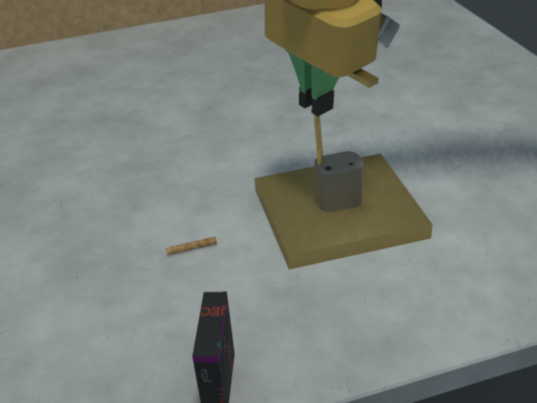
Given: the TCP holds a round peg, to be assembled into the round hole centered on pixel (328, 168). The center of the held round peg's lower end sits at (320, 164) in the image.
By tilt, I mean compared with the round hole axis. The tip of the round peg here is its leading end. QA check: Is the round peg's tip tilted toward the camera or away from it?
The tip is tilted 5.2° toward the camera.
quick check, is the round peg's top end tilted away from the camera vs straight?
yes
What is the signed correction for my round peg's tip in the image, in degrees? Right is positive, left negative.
-3.6°
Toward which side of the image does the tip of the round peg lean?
Right
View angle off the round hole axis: 55.6 deg
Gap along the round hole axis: 2 mm
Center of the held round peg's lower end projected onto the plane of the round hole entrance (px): (320, 165)
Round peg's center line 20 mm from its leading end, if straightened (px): (320, 146)
